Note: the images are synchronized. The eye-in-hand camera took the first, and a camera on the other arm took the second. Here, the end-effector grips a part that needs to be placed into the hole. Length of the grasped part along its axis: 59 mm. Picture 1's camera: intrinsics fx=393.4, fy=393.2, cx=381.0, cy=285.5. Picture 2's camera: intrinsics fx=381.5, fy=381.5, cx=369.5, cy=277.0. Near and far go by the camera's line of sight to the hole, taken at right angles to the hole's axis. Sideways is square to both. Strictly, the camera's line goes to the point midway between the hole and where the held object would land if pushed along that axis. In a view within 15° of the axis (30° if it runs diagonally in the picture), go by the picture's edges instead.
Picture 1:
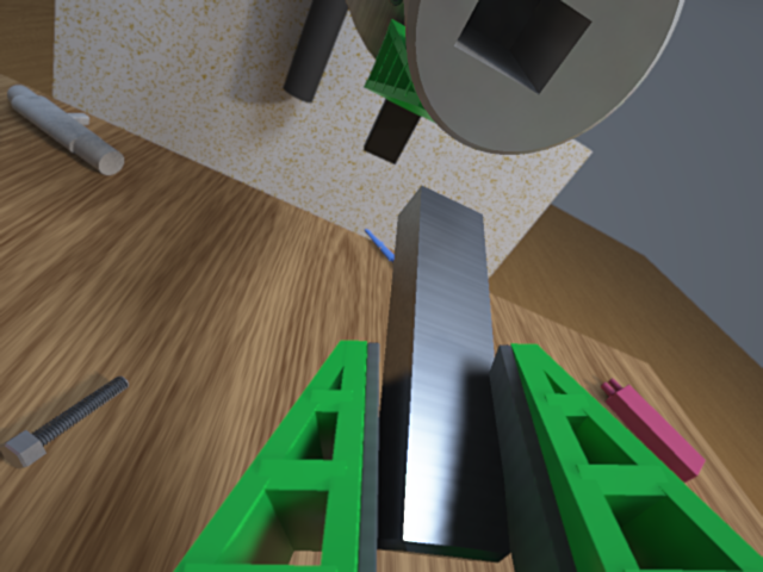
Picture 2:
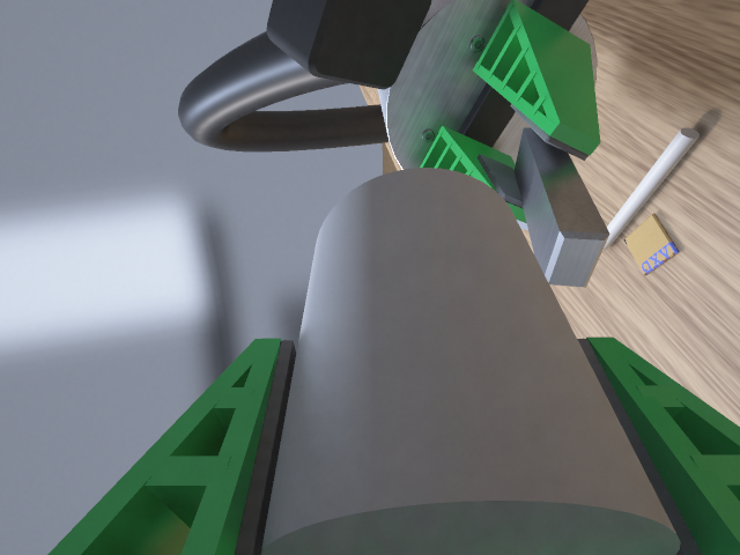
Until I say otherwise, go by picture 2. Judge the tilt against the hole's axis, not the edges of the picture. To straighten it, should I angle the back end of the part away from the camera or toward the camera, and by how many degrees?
Toward the camera, 5 degrees
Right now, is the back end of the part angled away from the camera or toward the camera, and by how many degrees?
Away from the camera, 5 degrees
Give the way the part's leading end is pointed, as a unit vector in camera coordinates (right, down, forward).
[-0.17, 0.65, -0.74]
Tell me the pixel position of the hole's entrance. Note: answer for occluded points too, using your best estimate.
(422, 246)
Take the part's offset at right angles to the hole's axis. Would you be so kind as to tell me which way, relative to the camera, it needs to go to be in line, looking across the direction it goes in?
Toward the camera
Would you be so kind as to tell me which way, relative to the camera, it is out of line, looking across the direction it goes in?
Away from the camera
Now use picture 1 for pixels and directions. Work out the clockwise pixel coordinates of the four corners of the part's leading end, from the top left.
(423, 187), (475, 212), (454, 232), (404, 210)
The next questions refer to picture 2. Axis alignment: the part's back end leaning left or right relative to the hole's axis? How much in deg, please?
8 degrees right
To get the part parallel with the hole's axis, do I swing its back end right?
no
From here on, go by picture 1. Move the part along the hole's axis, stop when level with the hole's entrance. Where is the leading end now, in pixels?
(439, 209)
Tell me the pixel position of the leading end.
(439, 211)
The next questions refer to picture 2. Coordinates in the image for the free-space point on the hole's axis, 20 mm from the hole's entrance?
(414, 195)
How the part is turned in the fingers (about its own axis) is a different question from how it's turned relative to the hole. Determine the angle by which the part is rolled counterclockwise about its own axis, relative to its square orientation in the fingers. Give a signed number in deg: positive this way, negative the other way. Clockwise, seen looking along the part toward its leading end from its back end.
-26
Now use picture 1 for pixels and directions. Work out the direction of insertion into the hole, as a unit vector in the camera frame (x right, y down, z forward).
[0.03, -0.72, 0.70]
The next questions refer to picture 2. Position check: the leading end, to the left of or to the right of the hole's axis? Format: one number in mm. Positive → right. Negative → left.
26.1
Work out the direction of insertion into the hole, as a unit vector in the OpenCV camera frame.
[0.00, 0.67, -0.74]
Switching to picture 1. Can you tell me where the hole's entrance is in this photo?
(521, 34)
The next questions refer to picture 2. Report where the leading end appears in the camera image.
(574, 263)
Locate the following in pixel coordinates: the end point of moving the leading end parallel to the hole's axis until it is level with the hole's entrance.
(576, 266)
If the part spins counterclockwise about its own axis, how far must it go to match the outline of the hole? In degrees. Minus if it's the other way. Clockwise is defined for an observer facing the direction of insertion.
2
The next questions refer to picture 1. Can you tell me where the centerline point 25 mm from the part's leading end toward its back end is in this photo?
(438, 315)
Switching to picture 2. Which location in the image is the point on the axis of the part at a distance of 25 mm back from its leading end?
(552, 202)
